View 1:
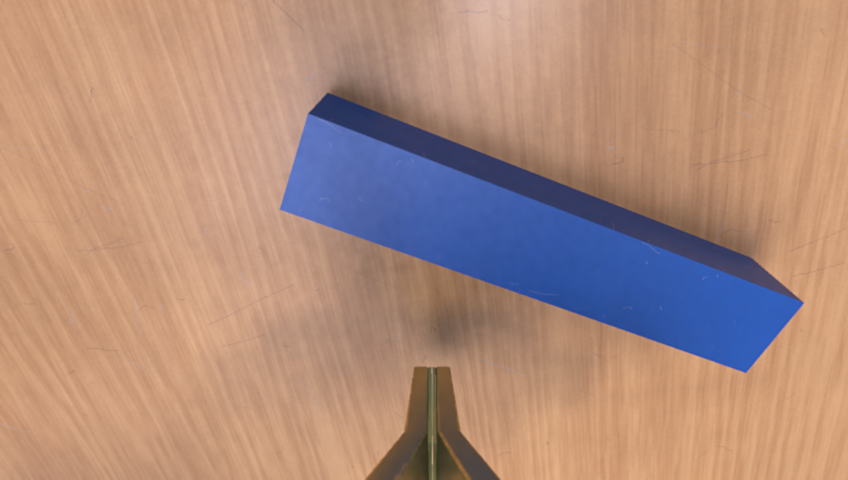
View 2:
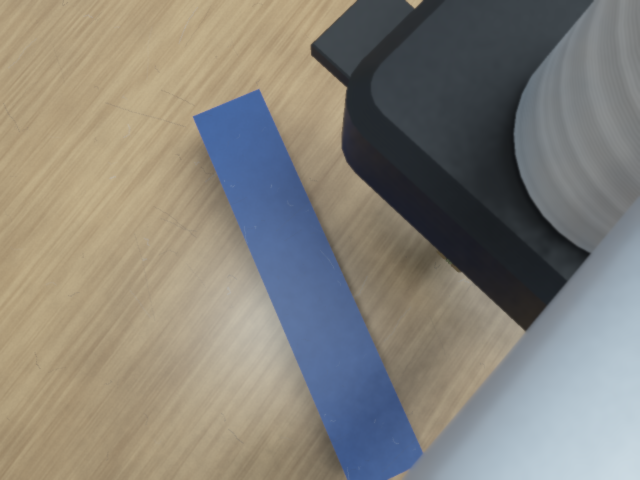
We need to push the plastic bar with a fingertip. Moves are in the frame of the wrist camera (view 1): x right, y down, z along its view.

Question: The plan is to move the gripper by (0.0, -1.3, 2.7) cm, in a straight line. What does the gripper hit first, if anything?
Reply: The table
